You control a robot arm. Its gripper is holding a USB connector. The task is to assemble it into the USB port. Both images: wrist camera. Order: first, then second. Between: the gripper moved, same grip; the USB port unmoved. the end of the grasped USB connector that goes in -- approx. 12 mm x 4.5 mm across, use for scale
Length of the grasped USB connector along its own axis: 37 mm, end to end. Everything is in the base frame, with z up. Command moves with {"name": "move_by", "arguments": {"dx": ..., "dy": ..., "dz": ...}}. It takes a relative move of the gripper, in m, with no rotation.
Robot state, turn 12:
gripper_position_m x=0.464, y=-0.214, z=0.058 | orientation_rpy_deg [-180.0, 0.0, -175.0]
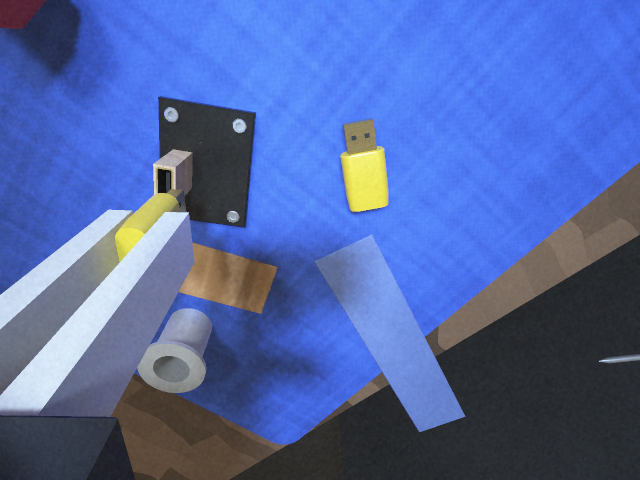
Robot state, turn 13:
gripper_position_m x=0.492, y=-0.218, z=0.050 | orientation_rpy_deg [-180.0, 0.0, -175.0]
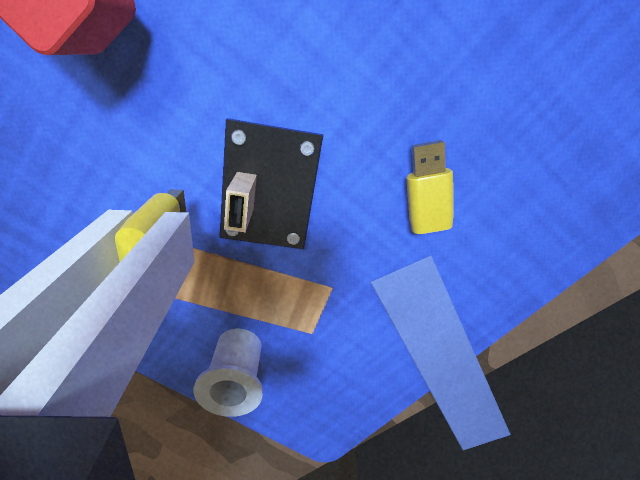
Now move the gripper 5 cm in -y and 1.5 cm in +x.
{"name": "move_by", "arguments": {"dx": 0.015, "dy": -0.050, "dz": 0.000}}

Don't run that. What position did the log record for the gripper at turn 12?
x=0.464, y=-0.214, z=0.058

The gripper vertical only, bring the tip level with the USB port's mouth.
{"name": "move_by", "arguments": {"dx": 0.000, "dy": 0.000, "dz": -0.001}}
